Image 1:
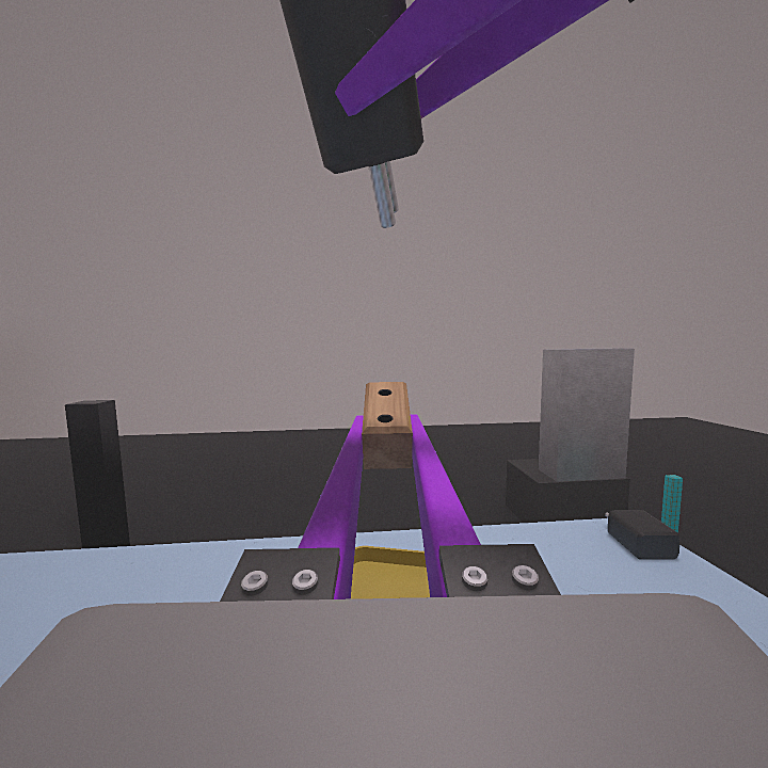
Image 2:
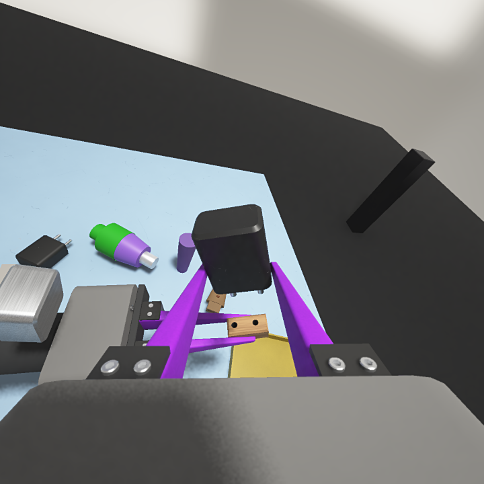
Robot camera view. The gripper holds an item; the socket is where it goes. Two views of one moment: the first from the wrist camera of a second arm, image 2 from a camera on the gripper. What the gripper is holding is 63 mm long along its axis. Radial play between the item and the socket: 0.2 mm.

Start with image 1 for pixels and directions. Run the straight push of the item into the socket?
No. Tilt the item's rear end 11.1° right and 6.8° away from the camera, pivoting on its tip. Roll it 5.3° counterclockwise, as seen from its rear end. Move the item 3 mm left and 4 mm toward the camera. Then slide it straight in.
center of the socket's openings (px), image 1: (385, 404)
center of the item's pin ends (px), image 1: (390, 219)
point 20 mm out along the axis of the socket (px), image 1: (384, 354)
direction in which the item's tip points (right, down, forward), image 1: [0.21, 0.80, 0.57]
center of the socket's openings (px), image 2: (244, 323)
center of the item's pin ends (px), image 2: (247, 293)
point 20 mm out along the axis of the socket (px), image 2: (243, 314)
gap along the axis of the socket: 62 mm
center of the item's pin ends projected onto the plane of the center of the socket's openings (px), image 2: (249, 326)
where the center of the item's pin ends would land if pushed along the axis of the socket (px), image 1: (392, 399)
